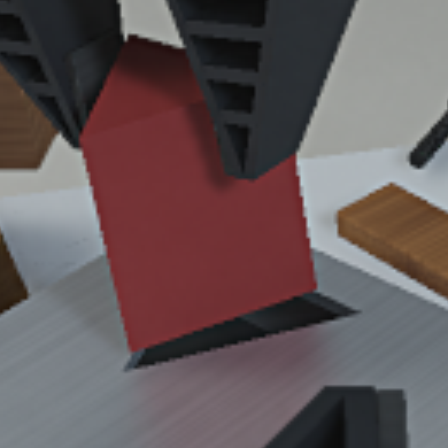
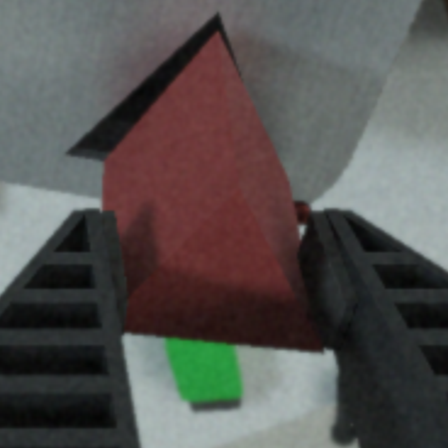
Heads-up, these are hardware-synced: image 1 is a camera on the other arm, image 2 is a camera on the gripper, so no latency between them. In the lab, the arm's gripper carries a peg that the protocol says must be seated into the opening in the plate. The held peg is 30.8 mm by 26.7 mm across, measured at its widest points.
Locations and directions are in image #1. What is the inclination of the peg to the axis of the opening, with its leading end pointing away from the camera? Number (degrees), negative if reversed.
1
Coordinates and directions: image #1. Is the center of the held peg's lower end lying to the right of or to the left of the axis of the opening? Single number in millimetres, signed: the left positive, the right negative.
2.9
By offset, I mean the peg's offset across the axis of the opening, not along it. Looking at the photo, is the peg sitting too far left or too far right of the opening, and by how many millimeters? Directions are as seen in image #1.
Too far left, 2.9 mm
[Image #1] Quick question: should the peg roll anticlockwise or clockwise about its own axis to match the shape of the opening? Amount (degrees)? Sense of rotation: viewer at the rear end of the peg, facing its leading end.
Clockwise, 6 degrees
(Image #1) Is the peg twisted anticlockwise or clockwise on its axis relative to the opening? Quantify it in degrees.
Anticlockwise, 6 degrees
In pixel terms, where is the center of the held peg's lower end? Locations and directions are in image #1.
(206, 291)
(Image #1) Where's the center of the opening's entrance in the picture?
(227, 304)
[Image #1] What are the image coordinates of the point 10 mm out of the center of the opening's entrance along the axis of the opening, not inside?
(219, 251)
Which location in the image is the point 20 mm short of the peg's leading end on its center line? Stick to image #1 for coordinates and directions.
(185, 185)
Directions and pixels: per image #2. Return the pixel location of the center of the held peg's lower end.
(202, 126)
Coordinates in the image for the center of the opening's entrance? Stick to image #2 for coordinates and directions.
(185, 123)
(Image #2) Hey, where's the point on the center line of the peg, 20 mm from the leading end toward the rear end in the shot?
(209, 204)
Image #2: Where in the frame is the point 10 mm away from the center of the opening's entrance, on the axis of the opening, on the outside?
(187, 161)
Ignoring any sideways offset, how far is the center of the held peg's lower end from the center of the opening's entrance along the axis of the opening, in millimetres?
2.7 mm
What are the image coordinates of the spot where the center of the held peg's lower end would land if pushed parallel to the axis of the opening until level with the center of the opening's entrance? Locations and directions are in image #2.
(201, 116)
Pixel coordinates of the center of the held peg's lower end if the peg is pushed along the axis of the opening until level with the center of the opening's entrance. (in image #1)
(209, 305)
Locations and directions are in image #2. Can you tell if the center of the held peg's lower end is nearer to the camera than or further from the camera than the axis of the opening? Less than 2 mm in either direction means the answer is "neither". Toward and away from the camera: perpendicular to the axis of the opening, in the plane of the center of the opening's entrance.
neither
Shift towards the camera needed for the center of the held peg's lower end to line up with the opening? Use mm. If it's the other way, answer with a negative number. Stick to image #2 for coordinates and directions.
-1.3
